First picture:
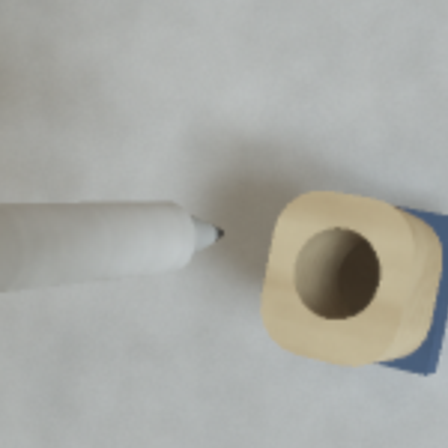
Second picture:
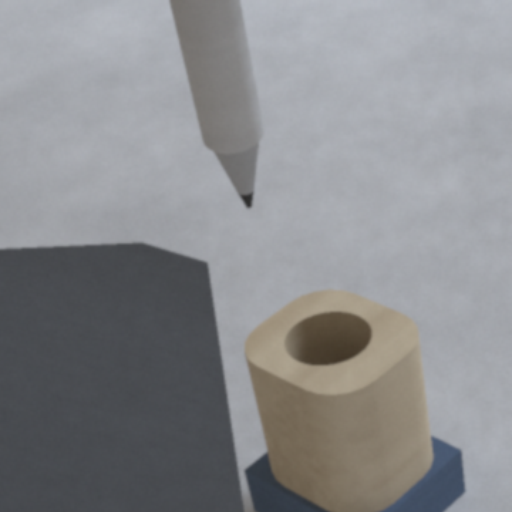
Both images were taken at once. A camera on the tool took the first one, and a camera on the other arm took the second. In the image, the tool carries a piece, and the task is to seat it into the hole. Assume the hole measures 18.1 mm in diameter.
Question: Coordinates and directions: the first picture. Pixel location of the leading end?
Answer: (221, 233)
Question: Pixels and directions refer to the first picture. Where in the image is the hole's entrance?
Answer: (336, 273)
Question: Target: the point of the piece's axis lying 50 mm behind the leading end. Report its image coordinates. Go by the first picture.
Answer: (11, 247)
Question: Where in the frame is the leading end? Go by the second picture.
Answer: (249, 206)
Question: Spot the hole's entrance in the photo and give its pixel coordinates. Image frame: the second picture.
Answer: (328, 337)
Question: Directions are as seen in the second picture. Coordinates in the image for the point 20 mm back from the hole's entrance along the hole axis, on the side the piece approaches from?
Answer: (313, 255)
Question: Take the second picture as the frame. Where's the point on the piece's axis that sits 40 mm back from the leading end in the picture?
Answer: (207, 13)
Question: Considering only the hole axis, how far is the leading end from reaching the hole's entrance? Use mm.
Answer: 36 mm
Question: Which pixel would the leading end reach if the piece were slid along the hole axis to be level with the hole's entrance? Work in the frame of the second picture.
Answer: (281, 359)
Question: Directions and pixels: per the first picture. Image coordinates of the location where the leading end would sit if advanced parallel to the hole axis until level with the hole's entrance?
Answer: (291, 247)
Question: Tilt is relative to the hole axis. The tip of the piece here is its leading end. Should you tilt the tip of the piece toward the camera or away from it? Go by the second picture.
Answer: toward
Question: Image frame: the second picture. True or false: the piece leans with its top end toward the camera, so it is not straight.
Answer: True
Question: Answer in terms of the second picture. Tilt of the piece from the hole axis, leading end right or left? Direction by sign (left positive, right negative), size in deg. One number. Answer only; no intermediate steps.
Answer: 0
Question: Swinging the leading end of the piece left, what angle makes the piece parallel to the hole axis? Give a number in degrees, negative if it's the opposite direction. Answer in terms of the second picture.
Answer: 0
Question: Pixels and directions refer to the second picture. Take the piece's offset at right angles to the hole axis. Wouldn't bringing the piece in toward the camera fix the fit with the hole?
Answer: No
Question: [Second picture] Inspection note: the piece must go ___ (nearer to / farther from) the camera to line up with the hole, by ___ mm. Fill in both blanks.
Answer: Farther from, 4 mm
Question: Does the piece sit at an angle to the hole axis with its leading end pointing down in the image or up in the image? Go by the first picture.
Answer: up
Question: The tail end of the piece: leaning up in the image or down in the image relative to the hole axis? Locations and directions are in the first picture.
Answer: down
